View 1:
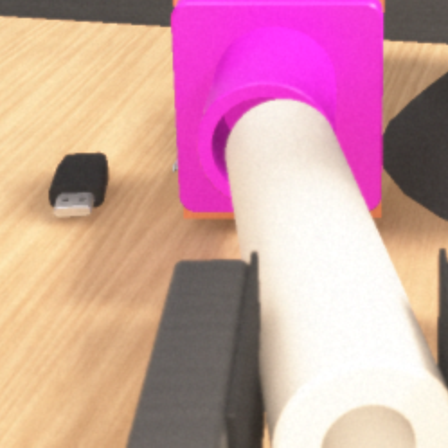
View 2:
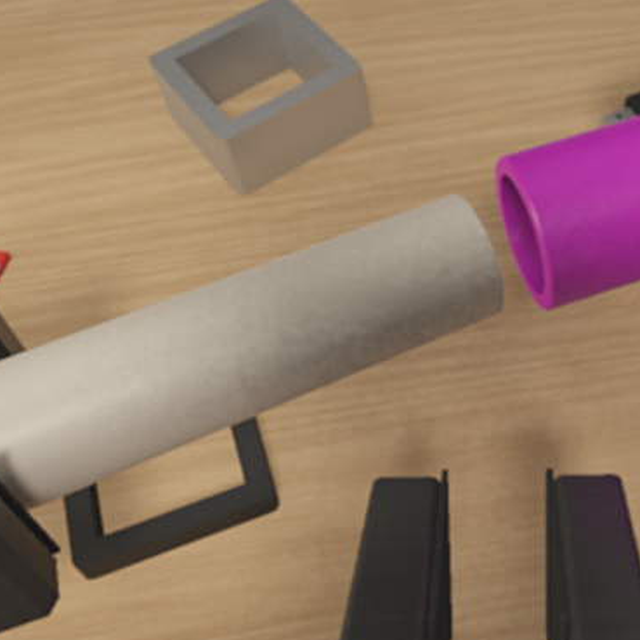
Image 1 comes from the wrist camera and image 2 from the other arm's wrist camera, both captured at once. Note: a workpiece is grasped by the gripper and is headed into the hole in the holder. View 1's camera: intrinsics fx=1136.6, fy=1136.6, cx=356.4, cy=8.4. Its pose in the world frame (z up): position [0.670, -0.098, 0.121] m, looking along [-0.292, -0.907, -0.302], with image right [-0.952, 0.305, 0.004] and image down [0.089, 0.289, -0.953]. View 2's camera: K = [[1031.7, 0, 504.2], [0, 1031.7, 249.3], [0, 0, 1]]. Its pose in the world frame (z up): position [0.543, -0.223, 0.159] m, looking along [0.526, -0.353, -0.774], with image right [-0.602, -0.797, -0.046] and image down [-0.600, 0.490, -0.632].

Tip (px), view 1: (281, 152)
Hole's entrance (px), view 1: (265, 147)
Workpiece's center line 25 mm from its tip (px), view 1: (298, 209)
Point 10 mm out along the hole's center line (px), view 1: (262, 171)
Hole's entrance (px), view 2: (521, 234)
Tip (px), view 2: (473, 254)
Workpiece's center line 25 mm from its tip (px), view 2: (317, 316)
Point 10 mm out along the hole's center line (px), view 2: (461, 253)
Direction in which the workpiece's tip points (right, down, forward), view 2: [0.88, -0.35, 0.33]
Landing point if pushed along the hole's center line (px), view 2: (528, 237)
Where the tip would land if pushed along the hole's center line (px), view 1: (284, 131)
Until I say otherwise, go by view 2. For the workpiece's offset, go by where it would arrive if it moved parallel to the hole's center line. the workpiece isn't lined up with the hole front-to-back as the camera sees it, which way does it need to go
back, away from the camera
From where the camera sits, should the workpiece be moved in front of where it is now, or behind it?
behind
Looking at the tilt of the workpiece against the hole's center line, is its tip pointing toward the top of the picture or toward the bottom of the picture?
Up
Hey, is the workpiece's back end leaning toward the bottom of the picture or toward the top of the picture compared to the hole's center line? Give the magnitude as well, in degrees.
4° down
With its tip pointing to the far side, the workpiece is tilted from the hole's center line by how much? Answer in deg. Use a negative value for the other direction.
+9
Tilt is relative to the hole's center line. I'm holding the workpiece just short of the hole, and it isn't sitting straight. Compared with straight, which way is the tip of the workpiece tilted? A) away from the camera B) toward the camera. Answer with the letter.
A
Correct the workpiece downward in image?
No
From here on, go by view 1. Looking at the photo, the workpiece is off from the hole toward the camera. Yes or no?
Yes
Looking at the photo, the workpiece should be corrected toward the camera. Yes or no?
No
